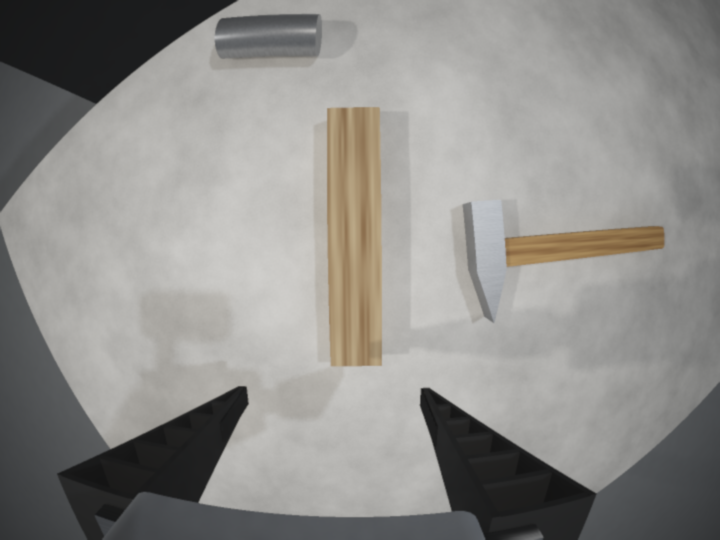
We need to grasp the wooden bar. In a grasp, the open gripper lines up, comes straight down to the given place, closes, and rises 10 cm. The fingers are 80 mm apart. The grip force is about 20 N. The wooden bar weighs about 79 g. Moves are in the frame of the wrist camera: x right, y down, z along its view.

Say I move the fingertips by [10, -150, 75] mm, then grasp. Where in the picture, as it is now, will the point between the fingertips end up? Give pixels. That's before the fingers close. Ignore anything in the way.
[355, 133]

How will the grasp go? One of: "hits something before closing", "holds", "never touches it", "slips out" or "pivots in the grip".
holds

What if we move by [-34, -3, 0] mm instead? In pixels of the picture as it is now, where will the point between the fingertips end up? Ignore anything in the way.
[259, 390]

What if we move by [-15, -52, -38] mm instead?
[277, 289]

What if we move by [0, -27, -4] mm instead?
[331, 343]
